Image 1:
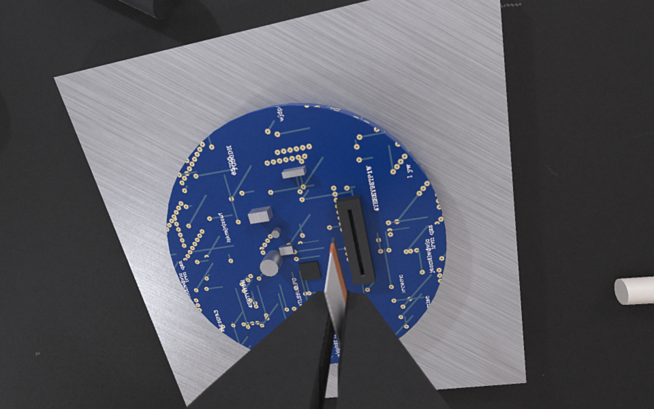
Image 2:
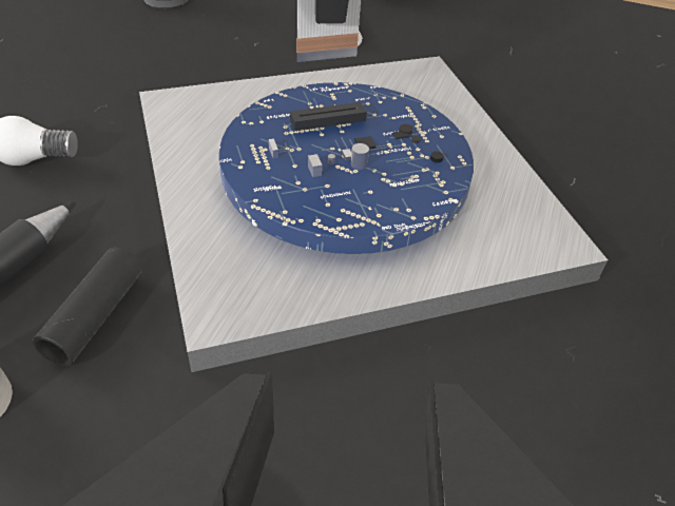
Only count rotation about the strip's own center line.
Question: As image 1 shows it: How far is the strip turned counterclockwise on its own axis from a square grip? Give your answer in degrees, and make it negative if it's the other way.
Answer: +13
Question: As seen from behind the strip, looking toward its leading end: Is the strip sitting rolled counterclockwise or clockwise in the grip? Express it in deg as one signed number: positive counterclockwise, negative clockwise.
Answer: +13
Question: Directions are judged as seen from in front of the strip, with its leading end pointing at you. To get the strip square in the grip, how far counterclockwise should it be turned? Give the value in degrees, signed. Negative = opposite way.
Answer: +13
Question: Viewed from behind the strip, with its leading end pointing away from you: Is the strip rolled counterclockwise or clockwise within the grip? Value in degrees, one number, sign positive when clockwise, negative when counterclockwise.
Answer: -13
